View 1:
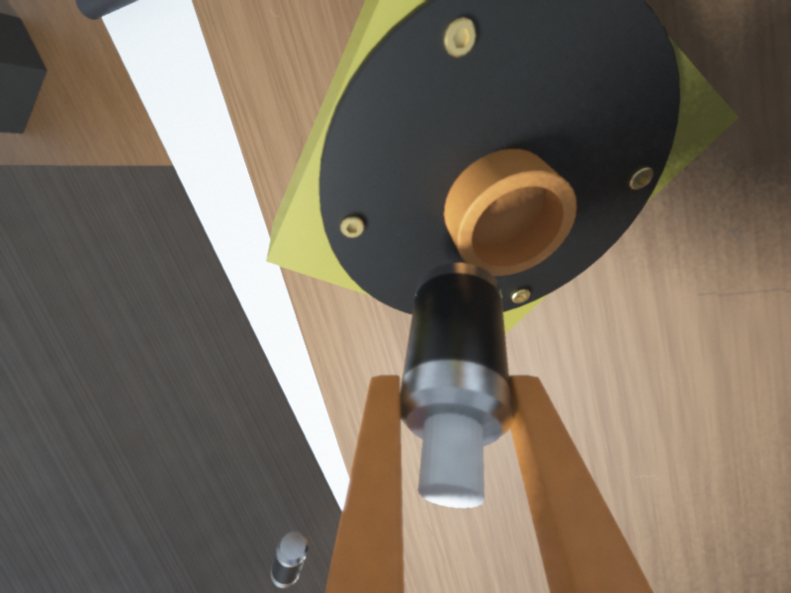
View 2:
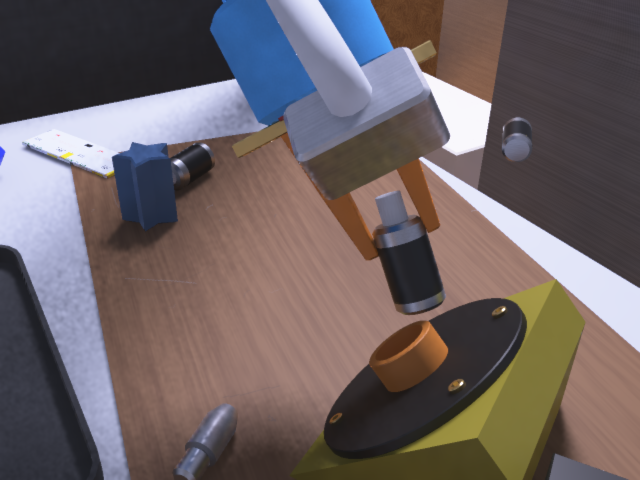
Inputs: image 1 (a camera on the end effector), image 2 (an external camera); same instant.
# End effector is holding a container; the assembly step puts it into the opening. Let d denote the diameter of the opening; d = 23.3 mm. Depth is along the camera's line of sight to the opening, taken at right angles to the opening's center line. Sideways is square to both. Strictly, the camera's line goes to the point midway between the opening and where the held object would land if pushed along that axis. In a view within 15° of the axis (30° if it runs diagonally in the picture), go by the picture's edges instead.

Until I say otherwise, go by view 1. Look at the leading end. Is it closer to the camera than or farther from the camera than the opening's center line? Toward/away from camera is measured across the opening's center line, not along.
farther
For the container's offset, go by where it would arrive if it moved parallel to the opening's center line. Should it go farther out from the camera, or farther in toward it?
Farther in toward the camera, 6.2 mm.
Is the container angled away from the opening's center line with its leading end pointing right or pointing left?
right
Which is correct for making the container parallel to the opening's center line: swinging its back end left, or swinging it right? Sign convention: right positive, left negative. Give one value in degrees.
16
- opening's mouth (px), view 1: [517, 230]
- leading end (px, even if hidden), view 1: [457, 290]
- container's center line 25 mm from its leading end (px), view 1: [455, 368]
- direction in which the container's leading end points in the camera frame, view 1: [0.16, -0.68, 0.71]
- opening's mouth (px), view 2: [398, 342]
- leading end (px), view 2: [422, 306]
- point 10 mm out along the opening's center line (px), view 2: [384, 323]
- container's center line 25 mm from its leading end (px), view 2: [405, 252]
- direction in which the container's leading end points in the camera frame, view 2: [0.31, 0.94, 0.15]
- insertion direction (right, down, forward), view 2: [0.58, 0.81, 0.12]
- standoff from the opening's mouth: 2.9 mm
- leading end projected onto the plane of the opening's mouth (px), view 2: [425, 312]
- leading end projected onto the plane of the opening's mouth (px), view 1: [455, 283]
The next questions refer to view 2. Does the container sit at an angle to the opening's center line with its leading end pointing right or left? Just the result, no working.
left
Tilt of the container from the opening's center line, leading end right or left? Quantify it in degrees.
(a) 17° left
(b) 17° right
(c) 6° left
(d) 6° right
a
